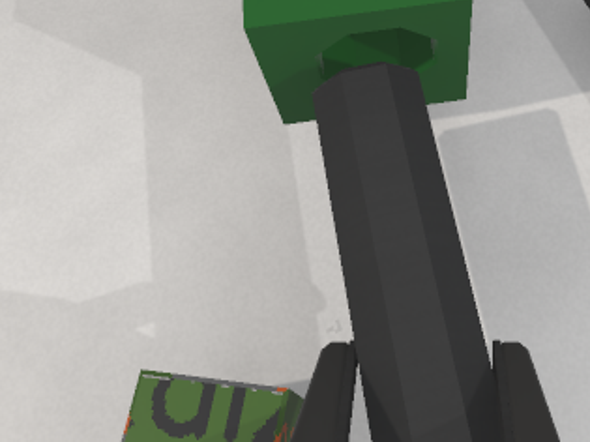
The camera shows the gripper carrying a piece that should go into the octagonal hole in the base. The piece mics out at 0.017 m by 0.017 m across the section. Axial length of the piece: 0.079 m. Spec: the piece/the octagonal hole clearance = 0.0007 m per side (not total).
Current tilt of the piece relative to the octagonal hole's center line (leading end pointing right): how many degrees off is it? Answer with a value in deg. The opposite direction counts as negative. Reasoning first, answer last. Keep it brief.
Leading end at (365,85)
30 mm back along its center line: (404,271)
If it were straight, that would be at (387,274)
The difference has a component of 17.1 px right
At about 7.0 px/mm, that's 17.1 / 7.0 = 2.4 mm
Its back end leans asin(2.4 / 30) = 5° that way, so its leading end points left
Answer: -5
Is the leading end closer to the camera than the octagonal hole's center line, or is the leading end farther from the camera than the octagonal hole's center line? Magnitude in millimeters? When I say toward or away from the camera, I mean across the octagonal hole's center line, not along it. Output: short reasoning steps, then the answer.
Leading end at (365,85), octagonal hole at (378,59)
Gap along the axis ≈ 2.8 mm
Pushed straight in, it lands at (363,70)
Its miss has a component of 8.1 px farther from the camera
Scale that way ≈ 2.77 px/mm
Offset = 8.1 / 2.77 = 2.9 mm
Answer: farther, 2.9 mm
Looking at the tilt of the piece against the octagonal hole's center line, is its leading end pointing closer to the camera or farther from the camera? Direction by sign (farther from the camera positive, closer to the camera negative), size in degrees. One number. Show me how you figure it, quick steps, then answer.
If it were straight, the piece would be seen about 65° from end-on
It's seen about 65° from end-on
Its back end leans 65 - 65 = 0°
Answer: 0
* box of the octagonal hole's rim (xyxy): [319, 30, 434, 86]
